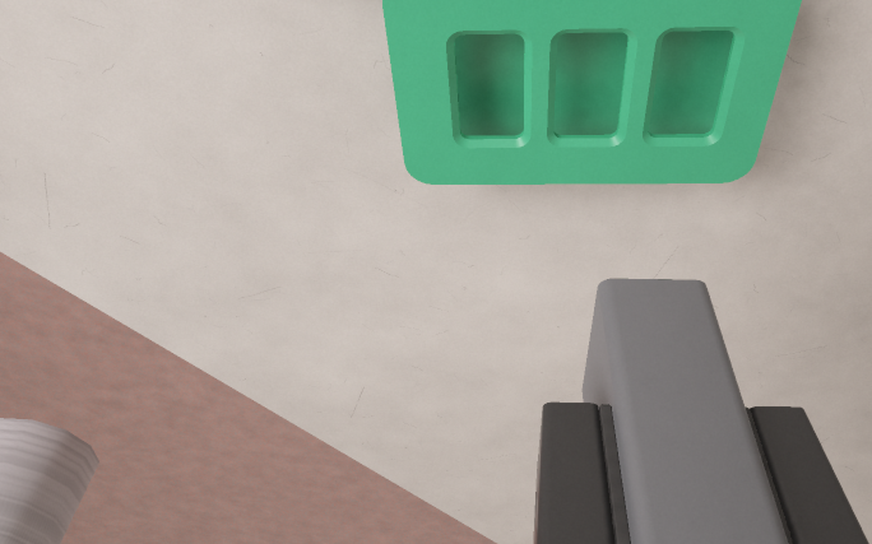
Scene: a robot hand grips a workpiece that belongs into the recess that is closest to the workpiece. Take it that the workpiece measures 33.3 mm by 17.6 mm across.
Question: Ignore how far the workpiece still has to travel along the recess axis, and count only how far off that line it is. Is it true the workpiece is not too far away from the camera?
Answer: Yes

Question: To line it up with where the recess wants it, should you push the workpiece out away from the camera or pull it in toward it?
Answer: Push out

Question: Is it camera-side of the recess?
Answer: Yes.

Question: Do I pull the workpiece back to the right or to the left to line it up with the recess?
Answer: left

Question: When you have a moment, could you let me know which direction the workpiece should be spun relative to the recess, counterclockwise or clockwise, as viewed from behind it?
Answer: Counterclockwise

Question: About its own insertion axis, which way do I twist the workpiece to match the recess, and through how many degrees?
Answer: Counterclockwise, through 2 degrees.

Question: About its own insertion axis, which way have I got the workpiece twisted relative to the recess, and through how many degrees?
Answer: Clockwise, through 2 degrees.
